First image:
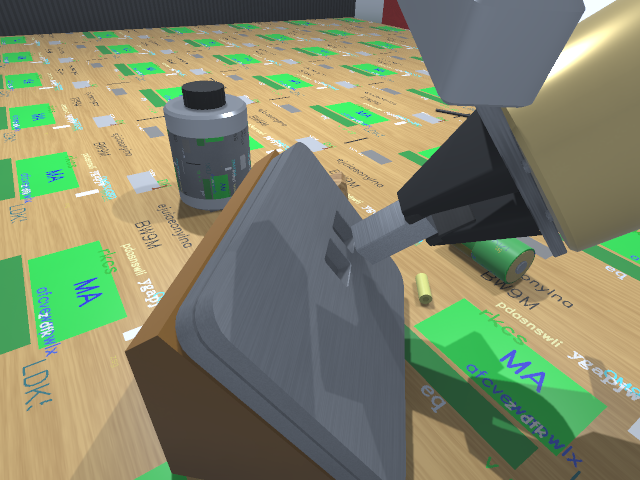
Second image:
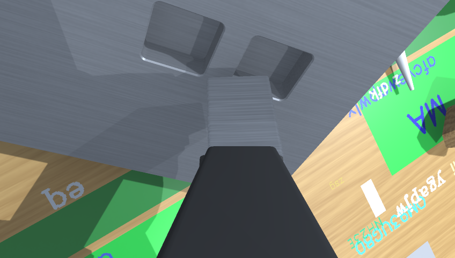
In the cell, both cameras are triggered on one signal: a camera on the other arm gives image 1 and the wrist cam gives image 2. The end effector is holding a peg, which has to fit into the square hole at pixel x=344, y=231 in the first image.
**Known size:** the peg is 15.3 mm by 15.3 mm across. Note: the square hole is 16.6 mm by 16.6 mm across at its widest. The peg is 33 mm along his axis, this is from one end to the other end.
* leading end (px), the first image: (362, 245)
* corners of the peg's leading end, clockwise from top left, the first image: (350, 225), (367, 240), (373, 265), (356, 251)
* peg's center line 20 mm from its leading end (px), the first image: (399, 225)
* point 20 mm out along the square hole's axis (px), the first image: (380, 213)
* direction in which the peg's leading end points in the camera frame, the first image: [-0.80, 0.45, 0.40]
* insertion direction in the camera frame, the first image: [-0.79, 0.41, 0.45]
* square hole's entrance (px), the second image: (270, 71)
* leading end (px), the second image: (237, 99)
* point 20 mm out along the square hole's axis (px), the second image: (276, 128)
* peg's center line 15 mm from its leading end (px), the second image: (241, 145)
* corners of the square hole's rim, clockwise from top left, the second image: (254, 35), (315, 56), (283, 101), (228, 84)
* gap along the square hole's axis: 5.5 mm
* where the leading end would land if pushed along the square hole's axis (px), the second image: (236, 85)
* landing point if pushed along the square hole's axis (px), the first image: (352, 250)
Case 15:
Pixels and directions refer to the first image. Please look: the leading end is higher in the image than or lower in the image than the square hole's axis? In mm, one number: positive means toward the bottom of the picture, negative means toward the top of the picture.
+9.6
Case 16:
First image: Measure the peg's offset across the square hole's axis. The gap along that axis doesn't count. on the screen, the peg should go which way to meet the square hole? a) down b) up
b
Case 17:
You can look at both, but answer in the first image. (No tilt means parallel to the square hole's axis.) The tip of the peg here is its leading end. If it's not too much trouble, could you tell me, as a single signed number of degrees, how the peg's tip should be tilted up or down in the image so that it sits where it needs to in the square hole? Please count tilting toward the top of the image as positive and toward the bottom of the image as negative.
+2°
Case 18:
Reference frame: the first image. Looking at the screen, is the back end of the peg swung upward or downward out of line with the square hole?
upward
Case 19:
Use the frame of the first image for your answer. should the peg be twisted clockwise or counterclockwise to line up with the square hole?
clockwise
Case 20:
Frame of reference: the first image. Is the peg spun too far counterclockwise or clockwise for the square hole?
Counterclockwise
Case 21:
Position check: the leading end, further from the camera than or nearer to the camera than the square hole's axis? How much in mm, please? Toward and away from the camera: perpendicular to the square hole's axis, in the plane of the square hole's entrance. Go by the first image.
nearer, 1.9 mm
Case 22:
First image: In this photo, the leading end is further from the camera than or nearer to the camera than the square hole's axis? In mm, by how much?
nearer, 1.9 mm
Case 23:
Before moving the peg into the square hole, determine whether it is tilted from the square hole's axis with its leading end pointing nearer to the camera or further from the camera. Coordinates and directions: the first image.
nearer
